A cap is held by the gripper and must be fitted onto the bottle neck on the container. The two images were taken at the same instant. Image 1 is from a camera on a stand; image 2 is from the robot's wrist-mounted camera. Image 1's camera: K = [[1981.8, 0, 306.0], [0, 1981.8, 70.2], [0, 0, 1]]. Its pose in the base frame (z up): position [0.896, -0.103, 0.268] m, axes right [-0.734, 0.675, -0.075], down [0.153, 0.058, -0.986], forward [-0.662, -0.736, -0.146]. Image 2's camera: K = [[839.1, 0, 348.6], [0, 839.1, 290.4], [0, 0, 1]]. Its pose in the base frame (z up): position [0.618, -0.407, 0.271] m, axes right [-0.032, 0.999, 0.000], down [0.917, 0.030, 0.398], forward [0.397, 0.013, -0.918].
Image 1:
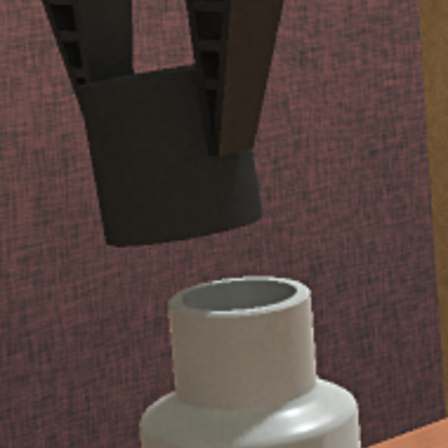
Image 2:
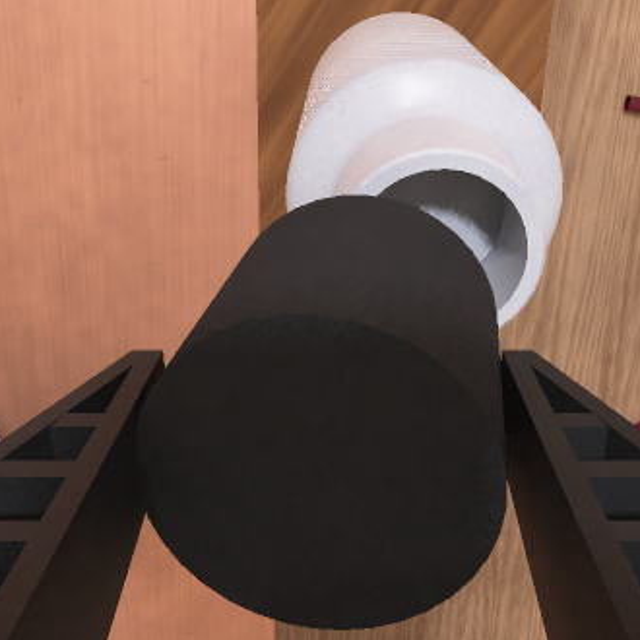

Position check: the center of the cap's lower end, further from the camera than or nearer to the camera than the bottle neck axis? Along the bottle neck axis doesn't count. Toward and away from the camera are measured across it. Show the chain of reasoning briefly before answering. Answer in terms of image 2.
Image 2: leading end at (361, 323), bottle neck at (439, 255)
Image 1: leading end at (184, 230), bottle neck at (238, 294)
Let g be the gap along the axis, d the offset away from image 2's camera, and s the offset to the right in image 2
s ≈ -10.7 mm
In image 2 it looks 5.3 mm out along the axis: 0.37 g + 0.92 d + 0.12 s = 5.3
In image 1 it looks 13.5 mm out along the axis: 0.97 g - 0.2 d - 0.16 s = 13.5
Solving: g = 12.6 mm, d = 2.1 mm
Answer: further

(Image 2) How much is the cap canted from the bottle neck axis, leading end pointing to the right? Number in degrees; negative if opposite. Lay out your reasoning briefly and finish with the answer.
Leading end at (361, 323)
30 mm back along its center line: (318, 475)
If it were straight, that would be at (365, 477)
The difference has a component of 47.0 px to the left
At about 11.79 px/mm, that's 47.0 / 11.79 = 4.0 mm
Its rear end leans asin(4.0 / 30) = 8° that way, so its leading end points to the right
Answer: +8

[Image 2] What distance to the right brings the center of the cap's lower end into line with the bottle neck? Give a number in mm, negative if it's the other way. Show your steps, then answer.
Leading end at (361, 323), bottle neck at (439, 255)
Gap along the axis ≈ 12.6 mm
Pushed straight on, it lands at (359, 281)
Its miss has a component of 82.4 px to the left
Scale that way ≈ 7.71 px/mm
Offset = 82.4 / 7.71 = 10.7 mm
Answer: +10.7

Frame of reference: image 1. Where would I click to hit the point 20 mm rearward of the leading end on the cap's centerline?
(167, 130)

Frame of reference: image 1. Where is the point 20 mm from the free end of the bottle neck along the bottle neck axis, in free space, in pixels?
(230, 194)

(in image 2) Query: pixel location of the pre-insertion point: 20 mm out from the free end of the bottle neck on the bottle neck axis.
(457, 322)

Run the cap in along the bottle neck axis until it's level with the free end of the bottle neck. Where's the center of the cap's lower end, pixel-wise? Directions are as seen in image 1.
(190, 292)

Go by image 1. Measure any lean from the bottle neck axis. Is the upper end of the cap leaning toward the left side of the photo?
Yes

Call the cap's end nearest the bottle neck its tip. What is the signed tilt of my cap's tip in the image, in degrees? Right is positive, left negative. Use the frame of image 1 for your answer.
5°
